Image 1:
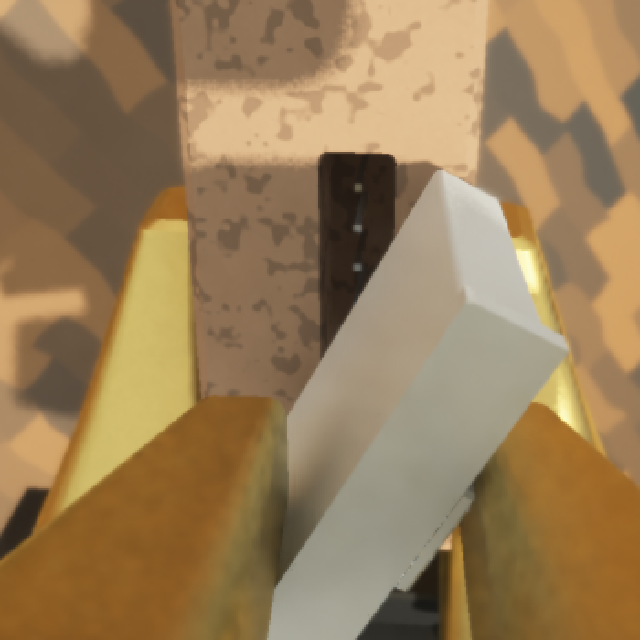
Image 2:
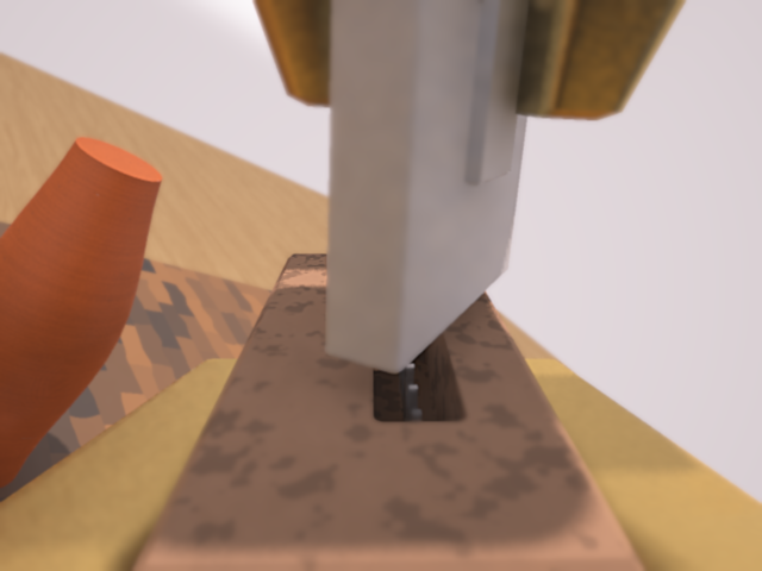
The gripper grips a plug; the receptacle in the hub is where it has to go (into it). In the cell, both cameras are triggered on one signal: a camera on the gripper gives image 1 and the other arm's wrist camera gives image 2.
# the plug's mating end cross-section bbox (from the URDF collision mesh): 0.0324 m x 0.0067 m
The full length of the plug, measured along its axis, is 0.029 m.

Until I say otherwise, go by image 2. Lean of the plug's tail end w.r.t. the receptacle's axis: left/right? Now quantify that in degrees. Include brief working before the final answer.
Leading end at (435, 303)
20 mm back along its center line: (453, 97)
If it were straight, that would be at (442, 97)
The difference has a component of 11.0 px right
At about 11.09 px/mm, that's 11.0 / 11.09 = 1.0 mm
Its tail end leans asin(1.0 / 20) = 3° that way, so its leading end points left
Answer: right, 3°
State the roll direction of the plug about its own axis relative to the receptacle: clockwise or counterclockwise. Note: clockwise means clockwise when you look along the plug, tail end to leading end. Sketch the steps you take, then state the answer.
Across its leading end, its midline runs from (406, 297) to (467, 310)
Matched to the receptacle, that would run from (403, 302) to (468, 304)
So it's rolled about 28° clockwise
Answer: clockwise
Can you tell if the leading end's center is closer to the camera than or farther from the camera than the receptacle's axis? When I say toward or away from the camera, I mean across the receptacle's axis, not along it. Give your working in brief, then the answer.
Image 2: leading end at (435, 303), receptacle at (407, 333)
Image 1: leading end at (382, 323), receptacle at (355, 311)
Let g be the gap along the axis, d the offset away from image 2's camera, and s the offset to the right in image 2
s ≈ 2.8 mm
In image 2 it looks 3.1 mm out along the axis: 0.91 g + 0.41 d - 0.01 s = 3.1
In image 1 it looks 0.6 mm out along the axis: 0.45 g - 0.89 d - 0.05 s = 0.6
Solving: g = 3.1 mm, d = 0.7 mm
Answer: farther
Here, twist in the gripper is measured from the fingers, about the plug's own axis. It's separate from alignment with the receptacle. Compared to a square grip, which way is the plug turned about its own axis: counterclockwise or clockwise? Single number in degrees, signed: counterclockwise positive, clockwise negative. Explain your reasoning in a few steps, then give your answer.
Across its leading end, its midline runs from (406, 297) to (467, 310)
Square in the fingers, that would run from (403, 302) to (468, 304)
So it's rolled about 28° clockwise
Answer: -28
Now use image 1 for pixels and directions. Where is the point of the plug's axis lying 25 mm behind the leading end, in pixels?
(381, 483)
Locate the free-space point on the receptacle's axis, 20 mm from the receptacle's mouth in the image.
(335, 422)
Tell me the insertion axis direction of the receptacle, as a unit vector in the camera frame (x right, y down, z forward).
[0.07, -0.42, 0.90]
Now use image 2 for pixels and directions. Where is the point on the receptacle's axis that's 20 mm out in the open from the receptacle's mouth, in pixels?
(410, 133)
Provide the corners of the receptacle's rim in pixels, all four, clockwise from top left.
(372, 282), (428, 282), (469, 422), (372, 423)
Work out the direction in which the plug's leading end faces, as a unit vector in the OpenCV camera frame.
[-0.05, 0.94, 0.33]
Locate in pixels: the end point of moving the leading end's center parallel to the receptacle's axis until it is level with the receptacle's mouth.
(435, 331)
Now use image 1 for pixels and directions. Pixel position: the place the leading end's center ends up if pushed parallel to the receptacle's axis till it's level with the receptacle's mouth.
(384, 308)
